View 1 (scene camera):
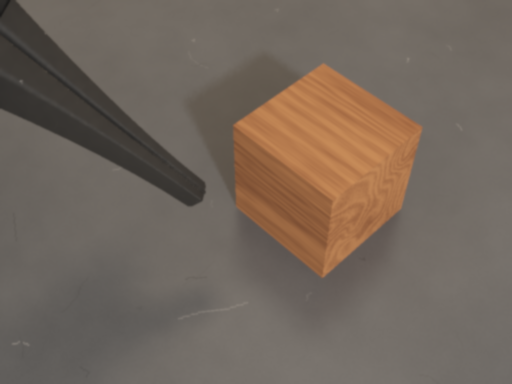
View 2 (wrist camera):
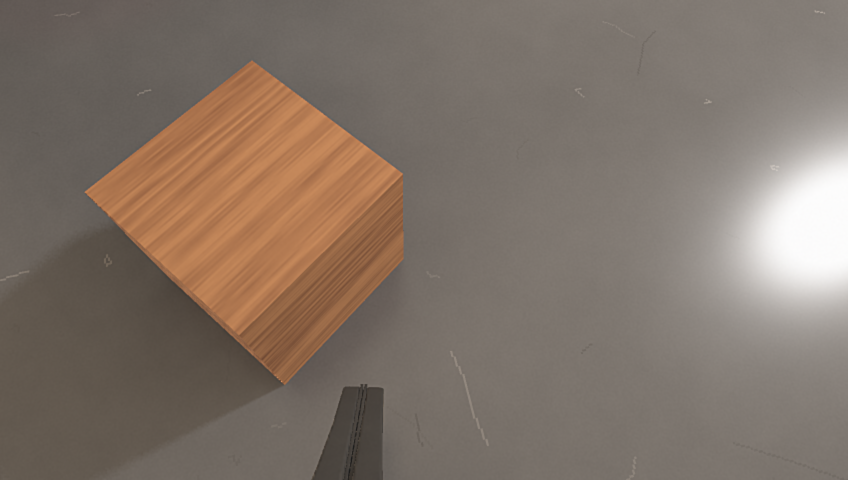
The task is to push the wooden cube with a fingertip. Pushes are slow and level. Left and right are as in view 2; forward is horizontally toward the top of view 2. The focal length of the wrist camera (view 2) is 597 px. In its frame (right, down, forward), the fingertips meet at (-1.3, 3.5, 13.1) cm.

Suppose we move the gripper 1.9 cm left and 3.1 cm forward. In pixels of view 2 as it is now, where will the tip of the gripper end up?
(288, 265)

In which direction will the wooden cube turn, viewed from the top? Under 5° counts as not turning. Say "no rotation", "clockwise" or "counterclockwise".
no rotation
